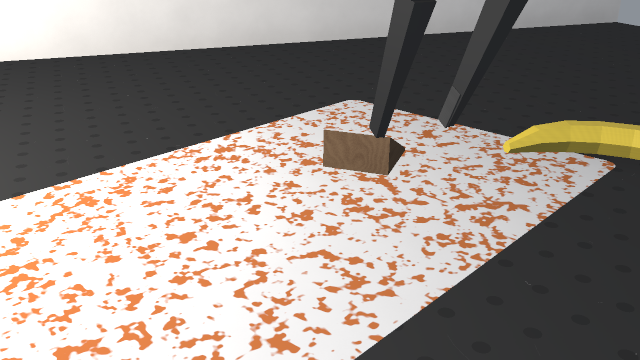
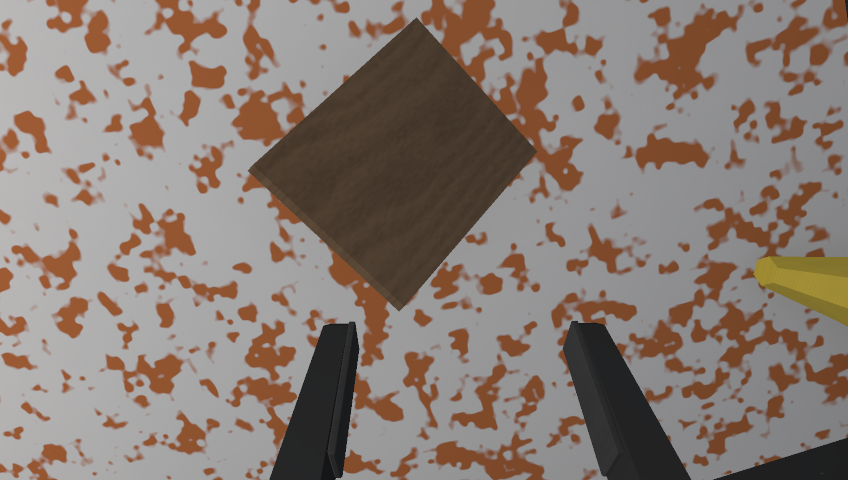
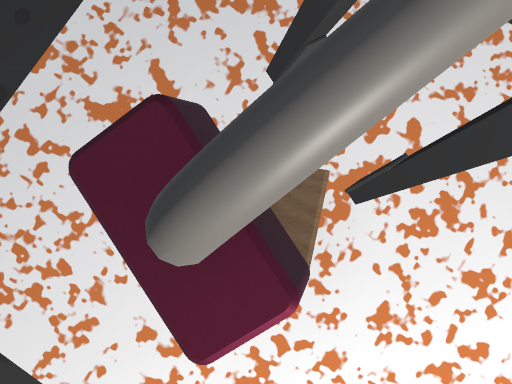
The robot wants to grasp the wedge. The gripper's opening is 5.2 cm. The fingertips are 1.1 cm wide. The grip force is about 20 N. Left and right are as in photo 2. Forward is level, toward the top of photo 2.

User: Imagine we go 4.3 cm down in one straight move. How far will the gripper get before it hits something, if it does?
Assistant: About 3.4 cm
